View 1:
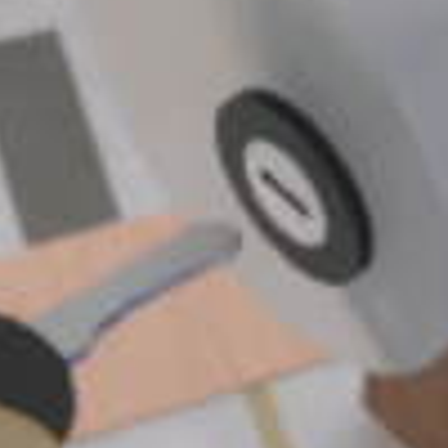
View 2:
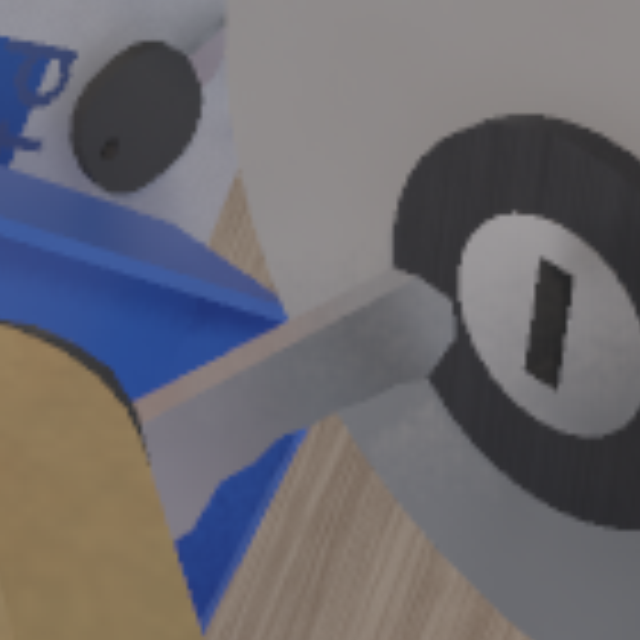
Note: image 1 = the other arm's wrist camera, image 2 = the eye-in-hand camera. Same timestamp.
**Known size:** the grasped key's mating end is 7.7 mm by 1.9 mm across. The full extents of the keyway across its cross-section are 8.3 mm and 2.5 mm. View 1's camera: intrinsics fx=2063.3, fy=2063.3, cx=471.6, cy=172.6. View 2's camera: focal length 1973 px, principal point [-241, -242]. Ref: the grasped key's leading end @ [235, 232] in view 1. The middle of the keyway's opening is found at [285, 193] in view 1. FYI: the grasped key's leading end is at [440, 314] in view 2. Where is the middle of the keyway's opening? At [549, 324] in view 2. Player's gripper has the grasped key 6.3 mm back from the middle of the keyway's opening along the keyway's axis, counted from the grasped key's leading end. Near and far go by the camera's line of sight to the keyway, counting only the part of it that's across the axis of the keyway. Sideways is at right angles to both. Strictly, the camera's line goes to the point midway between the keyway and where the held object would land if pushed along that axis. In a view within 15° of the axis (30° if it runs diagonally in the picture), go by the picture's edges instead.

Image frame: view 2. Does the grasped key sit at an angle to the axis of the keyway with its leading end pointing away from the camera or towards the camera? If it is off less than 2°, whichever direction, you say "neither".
away
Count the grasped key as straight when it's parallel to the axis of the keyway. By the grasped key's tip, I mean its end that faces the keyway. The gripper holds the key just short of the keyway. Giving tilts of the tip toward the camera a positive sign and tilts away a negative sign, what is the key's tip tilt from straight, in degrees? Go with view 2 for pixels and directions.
-4°
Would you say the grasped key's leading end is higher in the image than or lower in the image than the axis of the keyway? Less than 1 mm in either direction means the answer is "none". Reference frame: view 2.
higher
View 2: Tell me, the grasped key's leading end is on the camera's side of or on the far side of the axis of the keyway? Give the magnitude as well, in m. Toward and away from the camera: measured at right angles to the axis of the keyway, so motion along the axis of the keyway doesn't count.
far side, 0.0011 m
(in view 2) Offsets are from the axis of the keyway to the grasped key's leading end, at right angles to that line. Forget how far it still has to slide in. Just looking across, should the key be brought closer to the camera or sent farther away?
closer
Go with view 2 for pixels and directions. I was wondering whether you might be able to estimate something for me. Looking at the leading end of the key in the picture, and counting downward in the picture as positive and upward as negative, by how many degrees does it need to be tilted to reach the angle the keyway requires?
+4°
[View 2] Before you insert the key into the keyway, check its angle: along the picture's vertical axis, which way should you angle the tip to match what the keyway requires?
Down
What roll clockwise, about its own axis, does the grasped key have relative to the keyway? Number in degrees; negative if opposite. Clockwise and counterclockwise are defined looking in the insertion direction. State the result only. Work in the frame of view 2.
-11
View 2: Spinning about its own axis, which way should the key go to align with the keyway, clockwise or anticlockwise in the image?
It should go clockwise.
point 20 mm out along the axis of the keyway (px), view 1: [145, 288]
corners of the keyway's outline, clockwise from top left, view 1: [261, 164], [309, 208], [309, 222], [261, 178]
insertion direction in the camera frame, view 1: [0.71, -0.51, 0.48]
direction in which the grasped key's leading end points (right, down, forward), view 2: [0.82, -0.20, 0.54]
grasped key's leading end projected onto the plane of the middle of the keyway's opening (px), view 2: [512, 283]
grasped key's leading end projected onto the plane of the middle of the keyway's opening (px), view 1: [278, 203]
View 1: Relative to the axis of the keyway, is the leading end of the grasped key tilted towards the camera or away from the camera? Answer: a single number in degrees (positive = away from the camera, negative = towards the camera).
4
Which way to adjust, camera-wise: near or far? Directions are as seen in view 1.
Near.
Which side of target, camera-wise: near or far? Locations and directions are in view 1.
Far.
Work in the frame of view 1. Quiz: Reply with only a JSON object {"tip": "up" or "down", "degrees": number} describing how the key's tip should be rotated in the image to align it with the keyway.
{"tip": "up", "degrees": 3}
